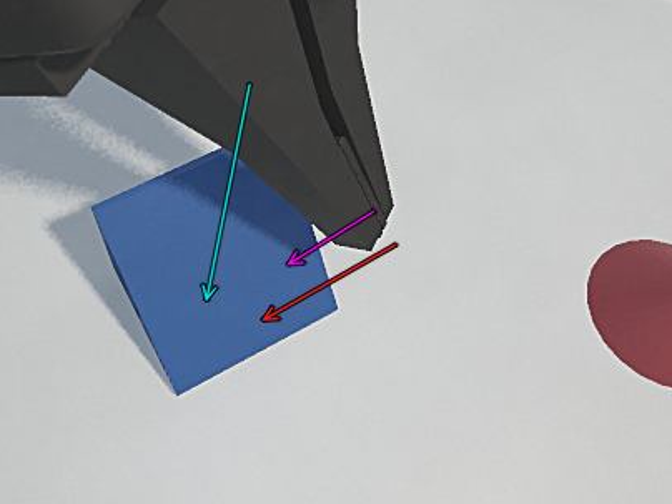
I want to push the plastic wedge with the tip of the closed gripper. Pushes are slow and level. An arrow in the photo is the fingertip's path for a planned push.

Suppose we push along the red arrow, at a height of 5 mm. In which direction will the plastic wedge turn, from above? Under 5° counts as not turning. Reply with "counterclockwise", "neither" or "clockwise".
clockwise
